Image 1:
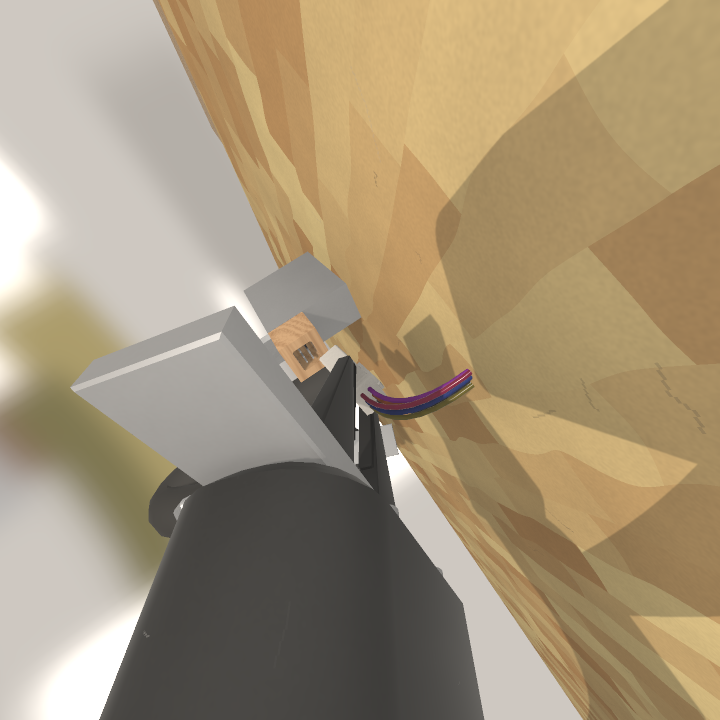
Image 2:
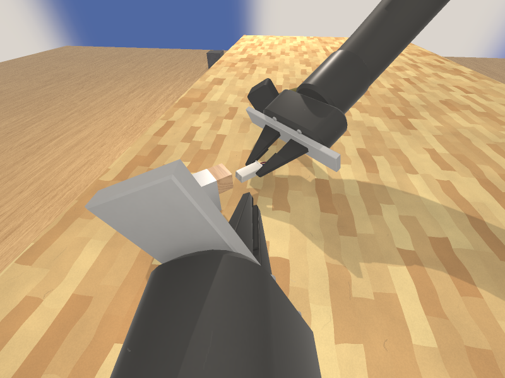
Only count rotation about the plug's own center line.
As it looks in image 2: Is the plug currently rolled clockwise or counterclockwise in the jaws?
Clockwise
